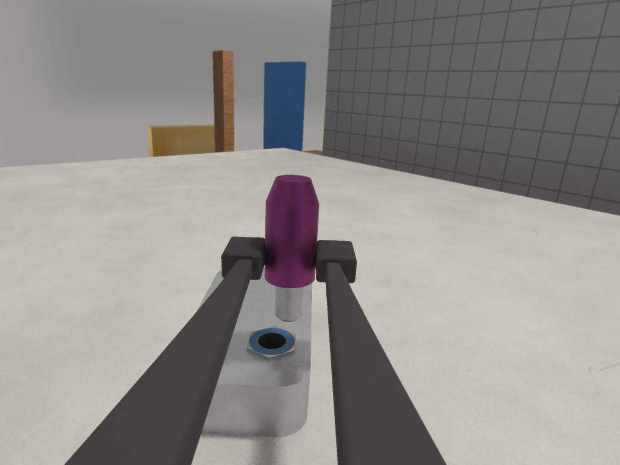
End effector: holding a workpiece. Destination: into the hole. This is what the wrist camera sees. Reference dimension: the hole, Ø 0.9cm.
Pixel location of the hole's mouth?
(272, 340)
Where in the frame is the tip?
(288, 316)
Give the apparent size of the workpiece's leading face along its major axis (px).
19 px
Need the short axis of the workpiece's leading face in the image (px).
10 px
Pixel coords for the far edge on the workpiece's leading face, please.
(288, 312)
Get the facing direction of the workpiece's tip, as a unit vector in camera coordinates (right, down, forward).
[-0.05, 0.94, 0.33]
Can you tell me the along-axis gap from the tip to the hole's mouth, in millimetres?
9.4 mm
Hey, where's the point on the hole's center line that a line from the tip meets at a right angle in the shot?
(272, 315)
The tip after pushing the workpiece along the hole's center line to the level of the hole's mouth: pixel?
(287, 342)
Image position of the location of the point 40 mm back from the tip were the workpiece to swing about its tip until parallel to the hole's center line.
(293, 193)
